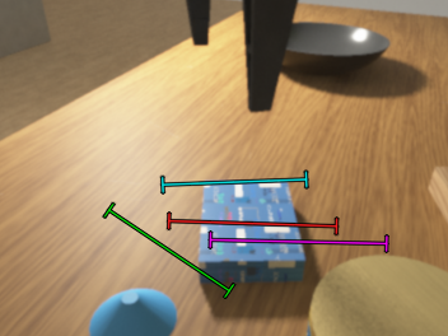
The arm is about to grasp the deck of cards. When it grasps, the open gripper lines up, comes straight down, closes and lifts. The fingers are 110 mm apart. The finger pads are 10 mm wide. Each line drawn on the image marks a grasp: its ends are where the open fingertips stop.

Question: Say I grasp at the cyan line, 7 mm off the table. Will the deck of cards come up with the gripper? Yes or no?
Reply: No
